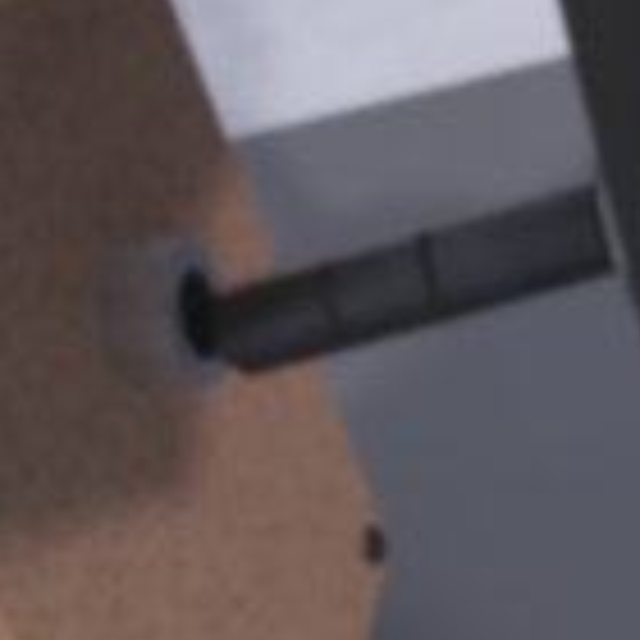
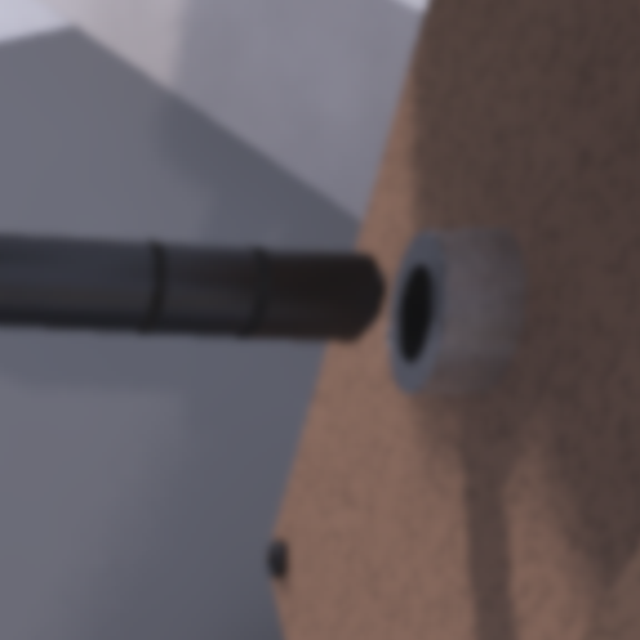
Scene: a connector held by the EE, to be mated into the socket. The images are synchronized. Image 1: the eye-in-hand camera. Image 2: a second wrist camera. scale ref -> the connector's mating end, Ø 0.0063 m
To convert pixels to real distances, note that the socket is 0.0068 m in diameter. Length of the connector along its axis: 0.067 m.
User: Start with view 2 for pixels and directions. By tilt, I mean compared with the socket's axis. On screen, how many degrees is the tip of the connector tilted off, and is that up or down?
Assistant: 4°, down
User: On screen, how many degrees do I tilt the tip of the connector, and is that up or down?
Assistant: 4°, up
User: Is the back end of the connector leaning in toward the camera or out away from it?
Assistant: toward
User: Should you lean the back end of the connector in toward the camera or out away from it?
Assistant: away
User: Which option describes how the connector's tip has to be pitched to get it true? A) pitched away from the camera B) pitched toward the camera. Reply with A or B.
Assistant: B
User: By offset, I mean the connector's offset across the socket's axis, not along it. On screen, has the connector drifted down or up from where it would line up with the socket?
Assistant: Up
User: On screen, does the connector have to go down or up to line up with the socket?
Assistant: Down
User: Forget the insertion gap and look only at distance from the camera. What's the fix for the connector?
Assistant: Move it toward the camera.
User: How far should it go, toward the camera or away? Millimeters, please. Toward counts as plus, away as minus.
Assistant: +2.3 mm
